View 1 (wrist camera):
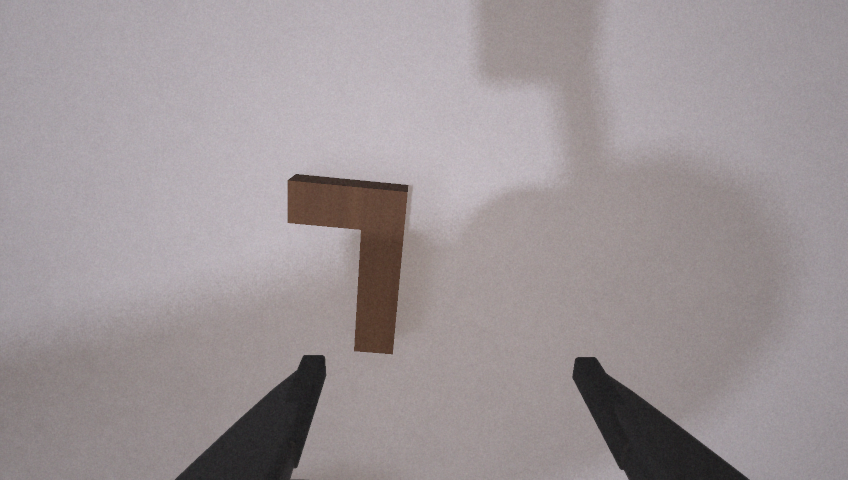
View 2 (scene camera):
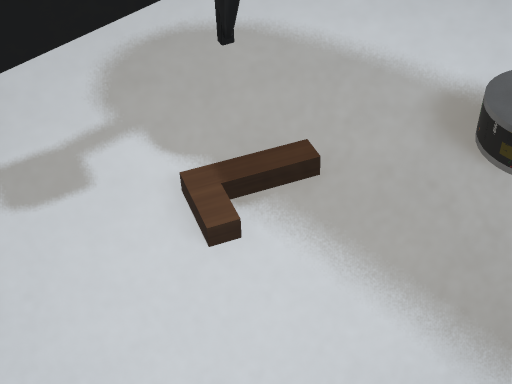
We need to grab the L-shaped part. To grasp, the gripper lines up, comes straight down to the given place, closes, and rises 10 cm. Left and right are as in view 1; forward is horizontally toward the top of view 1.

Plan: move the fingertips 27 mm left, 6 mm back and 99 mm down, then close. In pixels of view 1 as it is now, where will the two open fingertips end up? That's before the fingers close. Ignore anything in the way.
(310, 255) and (452, 257)

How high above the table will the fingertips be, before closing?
12 mm

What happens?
It's held firmly, and lifts cleanly.

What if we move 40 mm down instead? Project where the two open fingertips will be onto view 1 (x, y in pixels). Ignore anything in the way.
(347, 300) and (537, 302)

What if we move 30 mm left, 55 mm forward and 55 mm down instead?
(261, 141) and (457, 144)

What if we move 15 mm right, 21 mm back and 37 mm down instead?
(389, 353) and (574, 355)
